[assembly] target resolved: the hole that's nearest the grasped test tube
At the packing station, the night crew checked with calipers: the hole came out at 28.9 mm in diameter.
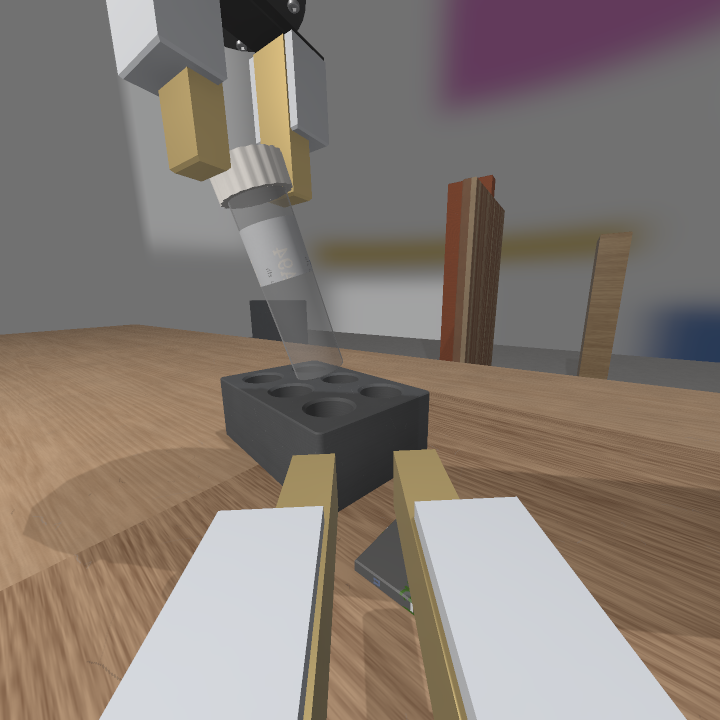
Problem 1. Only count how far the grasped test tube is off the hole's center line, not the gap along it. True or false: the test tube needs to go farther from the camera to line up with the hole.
True
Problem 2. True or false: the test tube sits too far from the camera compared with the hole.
False
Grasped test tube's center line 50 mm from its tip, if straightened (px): x=316, y=278
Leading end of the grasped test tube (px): x=320, y=369
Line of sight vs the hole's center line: 69°
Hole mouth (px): x=329, y=406
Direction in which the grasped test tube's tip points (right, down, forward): [0.28, 0.90, 0.33]
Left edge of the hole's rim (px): x=304, y=407
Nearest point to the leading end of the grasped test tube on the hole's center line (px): x=328, y=367
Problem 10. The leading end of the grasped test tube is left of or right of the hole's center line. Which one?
Left
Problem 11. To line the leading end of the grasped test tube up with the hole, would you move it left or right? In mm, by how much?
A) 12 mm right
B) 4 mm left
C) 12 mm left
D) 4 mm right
D
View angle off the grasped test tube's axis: 72°
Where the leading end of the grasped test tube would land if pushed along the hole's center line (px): x=322, y=409
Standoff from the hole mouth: 24 mm
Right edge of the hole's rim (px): x=353, y=405
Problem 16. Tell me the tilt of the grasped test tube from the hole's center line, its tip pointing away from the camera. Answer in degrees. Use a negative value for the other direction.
5
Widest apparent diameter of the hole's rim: 49 px
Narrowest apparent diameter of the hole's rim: 18 px
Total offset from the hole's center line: 6 mm
